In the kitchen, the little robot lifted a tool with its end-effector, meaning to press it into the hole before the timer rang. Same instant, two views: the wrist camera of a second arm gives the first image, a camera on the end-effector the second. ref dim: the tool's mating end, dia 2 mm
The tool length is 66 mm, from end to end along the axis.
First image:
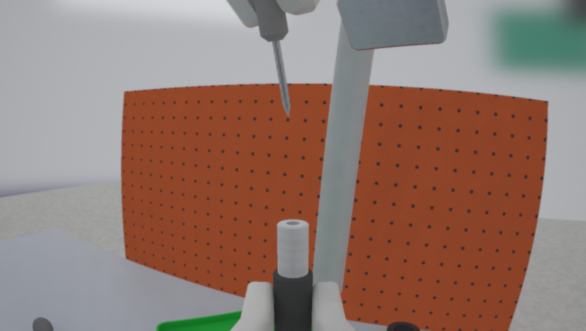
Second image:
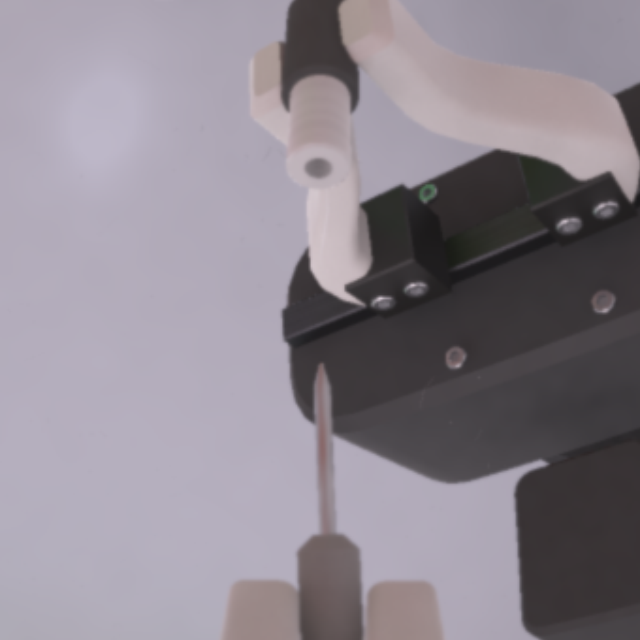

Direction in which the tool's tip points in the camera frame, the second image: [-0.04, -0.94, 0.34]
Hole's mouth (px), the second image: (318, 168)
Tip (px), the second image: (321, 363)
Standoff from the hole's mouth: 30 mm
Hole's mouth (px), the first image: (292, 223)
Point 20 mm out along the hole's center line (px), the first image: (292, 153)
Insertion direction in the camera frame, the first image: [0.00, 1.00, 0.09]

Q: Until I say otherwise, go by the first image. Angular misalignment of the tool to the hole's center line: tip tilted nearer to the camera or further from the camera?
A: Further

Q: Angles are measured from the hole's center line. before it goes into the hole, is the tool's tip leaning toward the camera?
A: no
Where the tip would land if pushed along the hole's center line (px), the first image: (288, 226)
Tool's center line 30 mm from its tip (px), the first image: (269, 4)
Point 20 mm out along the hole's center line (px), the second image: (315, 281)
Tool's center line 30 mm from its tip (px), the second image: (331, 617)
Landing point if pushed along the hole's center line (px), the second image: (324, 184)
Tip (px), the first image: (288, 116)
